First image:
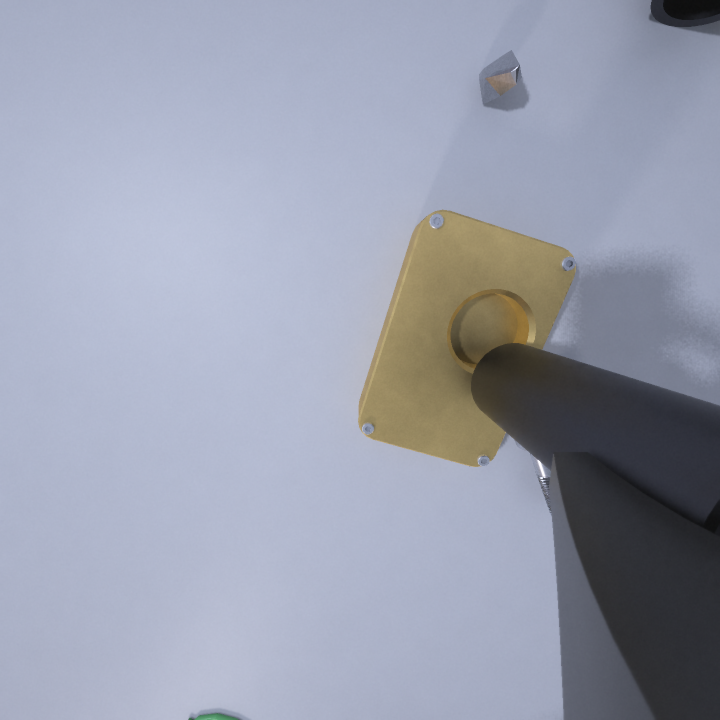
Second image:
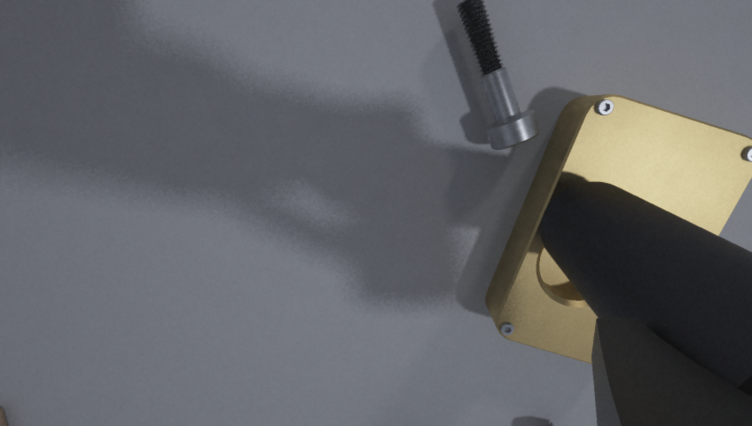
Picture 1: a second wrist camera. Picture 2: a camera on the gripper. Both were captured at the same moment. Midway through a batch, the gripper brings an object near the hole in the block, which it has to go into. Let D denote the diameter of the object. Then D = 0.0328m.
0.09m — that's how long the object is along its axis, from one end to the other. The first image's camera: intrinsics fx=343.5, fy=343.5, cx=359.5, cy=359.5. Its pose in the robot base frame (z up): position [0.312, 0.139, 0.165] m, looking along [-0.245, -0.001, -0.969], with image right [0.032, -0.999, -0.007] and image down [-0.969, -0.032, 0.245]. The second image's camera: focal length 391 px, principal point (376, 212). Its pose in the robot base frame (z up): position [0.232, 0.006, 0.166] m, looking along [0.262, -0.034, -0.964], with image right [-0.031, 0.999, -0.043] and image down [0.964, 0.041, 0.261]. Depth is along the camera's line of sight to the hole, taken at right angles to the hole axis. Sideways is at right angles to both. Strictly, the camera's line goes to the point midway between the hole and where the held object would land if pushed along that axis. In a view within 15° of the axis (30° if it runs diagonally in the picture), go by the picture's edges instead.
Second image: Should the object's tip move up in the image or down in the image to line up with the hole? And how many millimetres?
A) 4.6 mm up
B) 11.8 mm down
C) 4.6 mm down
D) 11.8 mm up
B
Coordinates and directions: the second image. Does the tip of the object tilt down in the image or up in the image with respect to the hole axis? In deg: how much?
Up, 4°
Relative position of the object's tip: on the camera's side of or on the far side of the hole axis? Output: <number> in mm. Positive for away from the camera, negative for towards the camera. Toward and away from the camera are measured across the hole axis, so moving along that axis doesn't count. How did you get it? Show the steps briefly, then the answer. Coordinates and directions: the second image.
The second image: tip at (588, 226), hole at (584, 264)
The first image: tip at (510, 382), hole at (491, 334)
Let g be the gap along the axis, d the offset away from the second image's camera, and s the offset downward in the second image
s ≈ -11.8 mm
In the second image it looks -7.9 mm out along the axis: 0.55 g + 0.83 d + 0.05 s = -7.9
In the first image it looks 15.8 mm out along the axis: 0.38 g - 0.91 d + 0.16 s = 15.8
Solving: g = 9.8 mm, d = -15.3 mm
So: -15.3
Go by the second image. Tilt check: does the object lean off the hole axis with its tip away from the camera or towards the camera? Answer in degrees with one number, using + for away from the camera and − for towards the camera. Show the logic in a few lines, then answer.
Tip at (588, 226)
50 mm back along its center line: (673, 295)
If it were straight, that would be at (691, 290)
The difference has a component of 8.3 px towards the camera
At about 3.89 px/mm, that's 8.3 / 3.89 = 2.1 mm
Its rear end leans asin(2.1 / 50) = 2° that way, so its tip points away from the camera
So: +2
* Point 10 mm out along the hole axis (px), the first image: (500, 338)
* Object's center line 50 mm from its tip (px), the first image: (602, 434)
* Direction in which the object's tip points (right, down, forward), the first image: [-0.07, -0.21, 0.97]
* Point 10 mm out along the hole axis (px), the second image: (597, 274)
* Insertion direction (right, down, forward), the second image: [0.04, -0.26, 0.96]
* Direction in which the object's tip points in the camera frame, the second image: [0.12, -0.29, 0.95]
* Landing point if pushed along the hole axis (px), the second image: (575, 218)
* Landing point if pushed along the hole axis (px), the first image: (500, 375)
